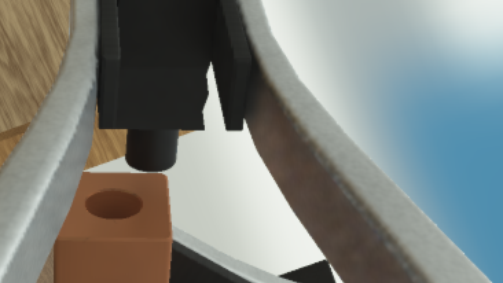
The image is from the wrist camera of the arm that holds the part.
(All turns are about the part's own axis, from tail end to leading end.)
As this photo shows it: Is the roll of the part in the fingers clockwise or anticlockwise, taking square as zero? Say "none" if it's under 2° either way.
none
